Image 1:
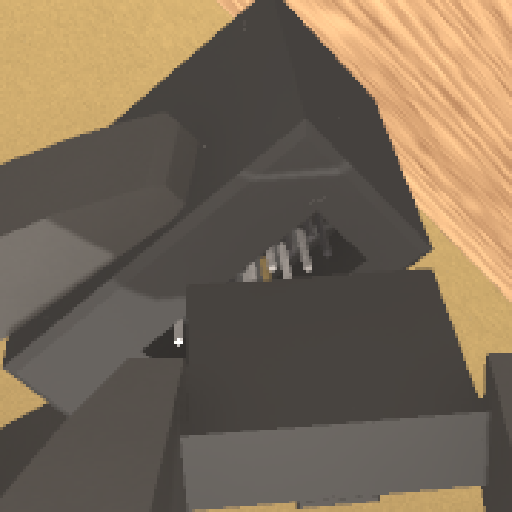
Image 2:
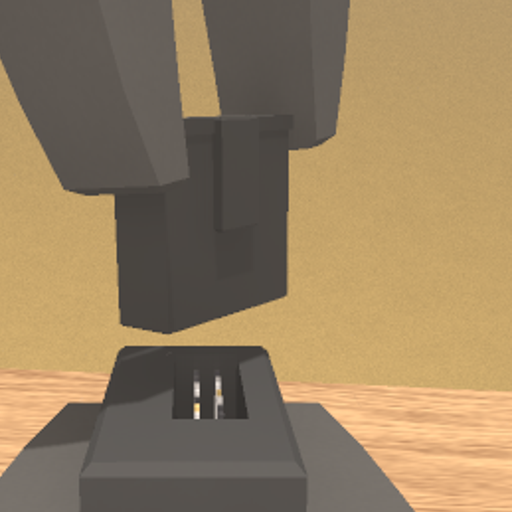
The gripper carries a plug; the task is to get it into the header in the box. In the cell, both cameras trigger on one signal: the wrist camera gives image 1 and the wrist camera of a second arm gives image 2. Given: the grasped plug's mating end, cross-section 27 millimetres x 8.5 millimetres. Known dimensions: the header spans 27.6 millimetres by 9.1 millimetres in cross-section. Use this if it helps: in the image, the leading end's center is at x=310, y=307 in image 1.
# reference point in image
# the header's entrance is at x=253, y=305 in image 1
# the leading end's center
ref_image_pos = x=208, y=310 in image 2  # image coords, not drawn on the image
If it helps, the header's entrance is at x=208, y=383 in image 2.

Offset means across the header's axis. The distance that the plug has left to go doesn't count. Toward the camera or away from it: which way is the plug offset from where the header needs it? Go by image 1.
Toward

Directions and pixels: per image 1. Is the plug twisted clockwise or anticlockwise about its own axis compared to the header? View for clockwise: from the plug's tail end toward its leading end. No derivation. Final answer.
Clockwise

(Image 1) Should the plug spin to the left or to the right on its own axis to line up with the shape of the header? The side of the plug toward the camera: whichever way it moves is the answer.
Left
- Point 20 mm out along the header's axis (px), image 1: x=267, y=411
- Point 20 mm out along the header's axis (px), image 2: x=208, y=234
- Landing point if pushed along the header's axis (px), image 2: x=208, y=367

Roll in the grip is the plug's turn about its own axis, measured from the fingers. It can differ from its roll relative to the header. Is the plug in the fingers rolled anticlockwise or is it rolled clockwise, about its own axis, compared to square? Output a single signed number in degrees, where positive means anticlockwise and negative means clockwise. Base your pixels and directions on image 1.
0

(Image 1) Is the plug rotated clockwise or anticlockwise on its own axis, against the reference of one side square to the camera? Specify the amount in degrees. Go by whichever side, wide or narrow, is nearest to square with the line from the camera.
Clockwise, 7°
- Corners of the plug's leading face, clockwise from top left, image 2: x=119, y=326, x=240, y=290, x=287, y=297, x=168, y=335
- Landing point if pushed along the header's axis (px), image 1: x=302, y=268
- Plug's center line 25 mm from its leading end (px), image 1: x=337, y=453

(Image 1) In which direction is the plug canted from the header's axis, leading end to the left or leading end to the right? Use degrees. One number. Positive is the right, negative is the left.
1

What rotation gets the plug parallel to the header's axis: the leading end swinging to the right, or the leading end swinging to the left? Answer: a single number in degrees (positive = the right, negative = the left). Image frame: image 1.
-1

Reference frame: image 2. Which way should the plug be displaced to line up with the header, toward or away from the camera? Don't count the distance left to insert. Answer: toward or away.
toward

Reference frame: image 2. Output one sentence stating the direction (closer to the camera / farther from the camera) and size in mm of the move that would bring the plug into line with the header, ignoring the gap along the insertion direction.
Move it 7.6 mm closer to the camera.
